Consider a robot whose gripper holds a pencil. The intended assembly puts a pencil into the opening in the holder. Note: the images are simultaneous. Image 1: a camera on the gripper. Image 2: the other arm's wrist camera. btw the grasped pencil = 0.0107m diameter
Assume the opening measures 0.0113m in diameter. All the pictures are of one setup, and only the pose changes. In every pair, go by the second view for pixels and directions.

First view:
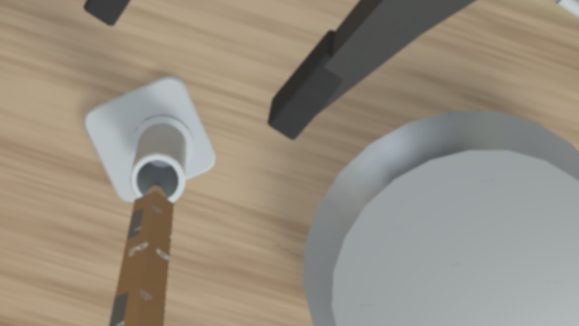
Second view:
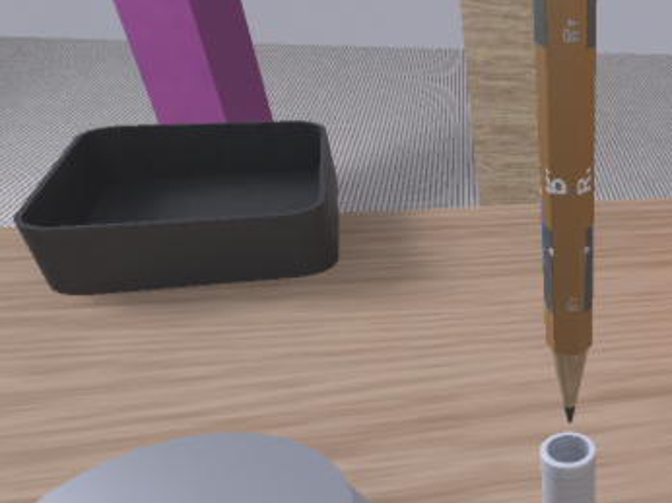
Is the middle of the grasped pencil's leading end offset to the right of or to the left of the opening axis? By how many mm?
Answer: 0.5 mm right
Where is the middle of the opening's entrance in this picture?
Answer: (568, 448)
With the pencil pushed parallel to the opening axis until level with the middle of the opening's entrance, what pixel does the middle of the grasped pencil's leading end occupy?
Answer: (570, 453)
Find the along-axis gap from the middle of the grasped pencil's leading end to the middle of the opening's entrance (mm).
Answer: 10.6

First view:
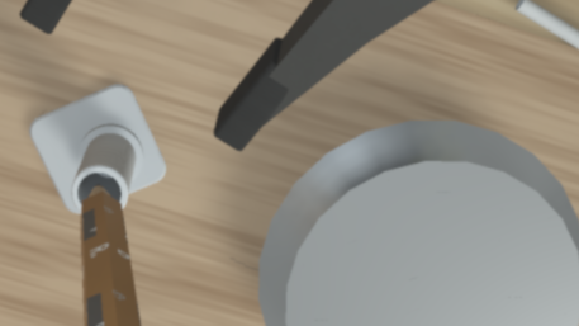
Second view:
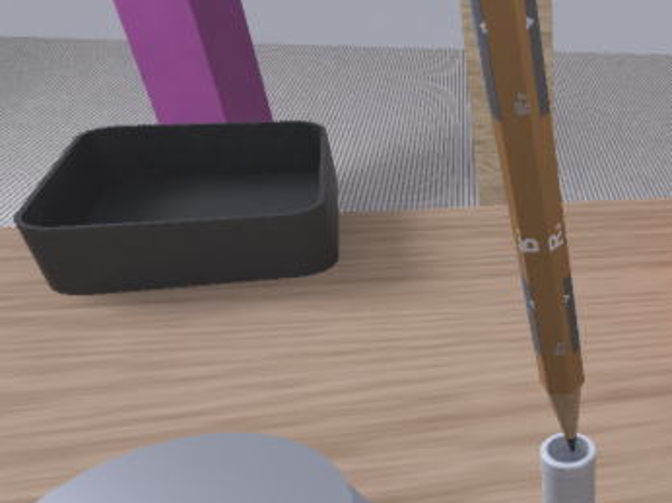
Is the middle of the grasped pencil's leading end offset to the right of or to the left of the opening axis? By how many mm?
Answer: 1.3 mm right
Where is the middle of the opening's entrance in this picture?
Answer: (568, 448)
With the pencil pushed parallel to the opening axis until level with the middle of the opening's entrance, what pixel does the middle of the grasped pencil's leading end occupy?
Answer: (573, 453)
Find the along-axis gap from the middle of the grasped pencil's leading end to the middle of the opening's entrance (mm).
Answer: 1.1

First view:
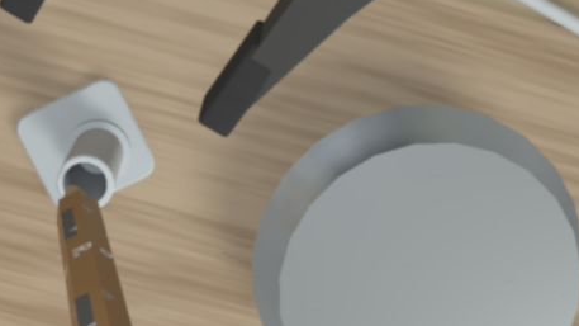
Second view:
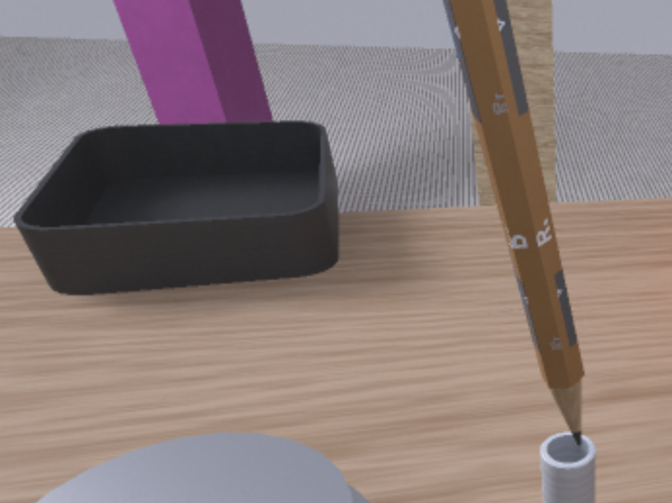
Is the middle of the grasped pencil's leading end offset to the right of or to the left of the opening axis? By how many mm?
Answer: 3.0 mm right
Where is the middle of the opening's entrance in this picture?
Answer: (568, 448)
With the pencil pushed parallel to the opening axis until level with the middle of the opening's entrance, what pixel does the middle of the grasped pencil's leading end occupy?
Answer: (579, 445)
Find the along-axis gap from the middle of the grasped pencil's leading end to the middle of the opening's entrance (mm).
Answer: 0.2

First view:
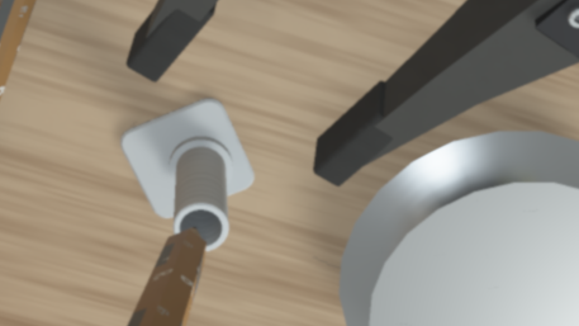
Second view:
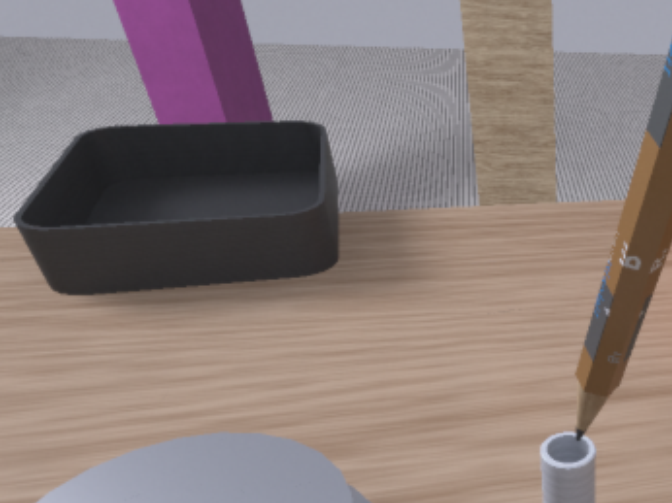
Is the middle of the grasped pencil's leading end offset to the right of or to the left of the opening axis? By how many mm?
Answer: 2.5 mm right
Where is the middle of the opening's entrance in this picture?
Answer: (568, 448)
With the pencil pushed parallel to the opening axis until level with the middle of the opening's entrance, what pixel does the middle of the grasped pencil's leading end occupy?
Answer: (577, 451)
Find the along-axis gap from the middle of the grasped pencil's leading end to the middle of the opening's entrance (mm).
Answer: 4.1
